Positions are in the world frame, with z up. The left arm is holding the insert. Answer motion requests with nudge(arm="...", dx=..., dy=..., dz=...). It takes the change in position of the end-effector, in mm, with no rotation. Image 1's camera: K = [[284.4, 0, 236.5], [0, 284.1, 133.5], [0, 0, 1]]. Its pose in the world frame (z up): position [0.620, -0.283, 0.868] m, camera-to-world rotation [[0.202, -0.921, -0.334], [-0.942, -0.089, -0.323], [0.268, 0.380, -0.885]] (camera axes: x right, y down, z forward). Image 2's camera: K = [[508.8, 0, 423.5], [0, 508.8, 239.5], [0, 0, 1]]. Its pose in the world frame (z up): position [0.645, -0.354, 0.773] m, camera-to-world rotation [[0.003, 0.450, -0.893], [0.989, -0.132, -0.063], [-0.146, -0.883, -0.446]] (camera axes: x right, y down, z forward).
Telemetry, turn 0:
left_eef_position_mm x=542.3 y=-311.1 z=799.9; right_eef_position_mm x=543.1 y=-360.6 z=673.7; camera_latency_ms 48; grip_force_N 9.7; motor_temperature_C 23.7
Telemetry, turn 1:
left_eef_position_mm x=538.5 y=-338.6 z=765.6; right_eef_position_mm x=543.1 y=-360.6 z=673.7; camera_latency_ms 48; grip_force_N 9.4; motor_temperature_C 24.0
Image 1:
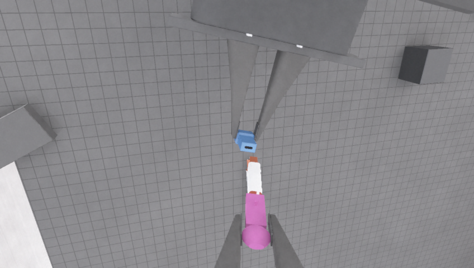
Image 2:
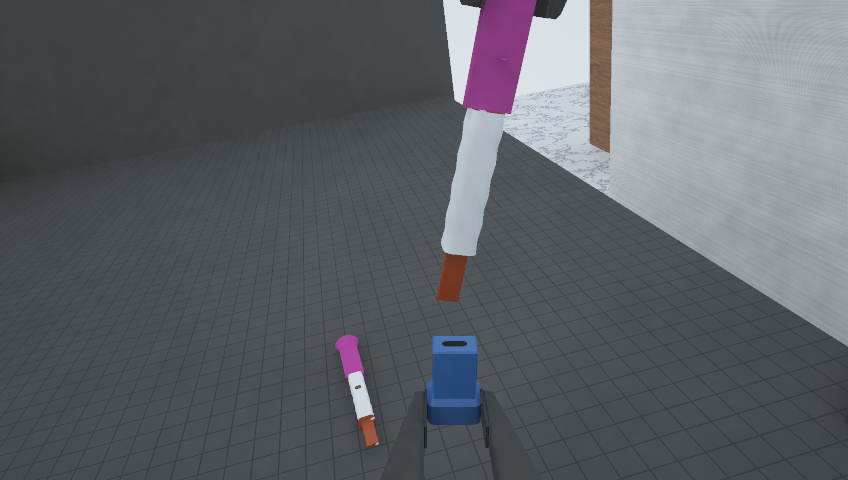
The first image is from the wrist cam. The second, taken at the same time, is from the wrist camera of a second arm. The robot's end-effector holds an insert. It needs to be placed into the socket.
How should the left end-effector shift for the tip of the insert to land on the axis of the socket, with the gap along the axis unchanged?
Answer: nudge(arm="left", dx=1.9, dy=1.8, dz=-0.3)
